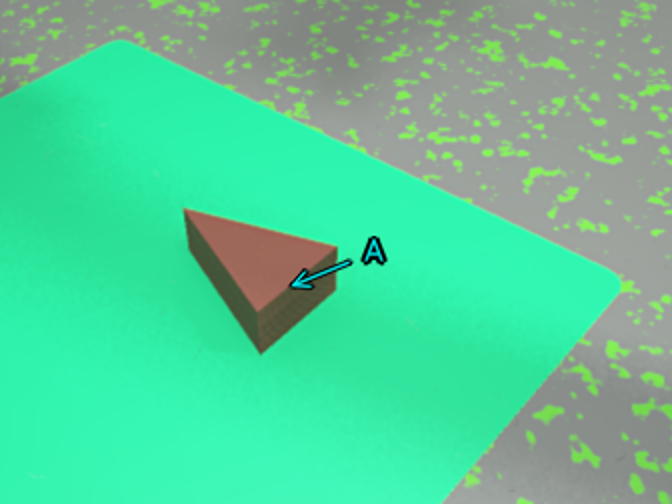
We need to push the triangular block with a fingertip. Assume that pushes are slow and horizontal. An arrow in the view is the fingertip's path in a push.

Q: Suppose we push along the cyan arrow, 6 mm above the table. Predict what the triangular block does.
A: It slides, and turns clockwise by about 20° (seen from above).
